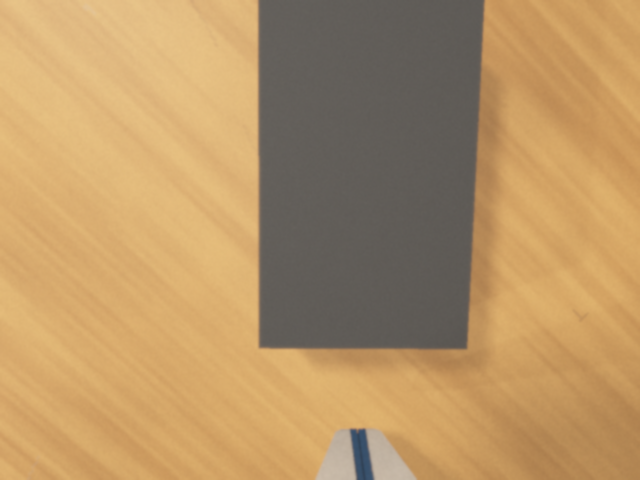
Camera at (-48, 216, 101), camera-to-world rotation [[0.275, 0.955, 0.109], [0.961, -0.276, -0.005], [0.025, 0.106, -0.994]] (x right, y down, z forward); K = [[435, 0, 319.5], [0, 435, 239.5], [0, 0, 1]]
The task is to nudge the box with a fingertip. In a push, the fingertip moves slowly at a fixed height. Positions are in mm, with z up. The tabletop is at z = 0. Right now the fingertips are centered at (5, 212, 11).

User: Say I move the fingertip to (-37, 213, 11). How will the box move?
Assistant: It slides, and turns clockwise by about 10° (seen from above).
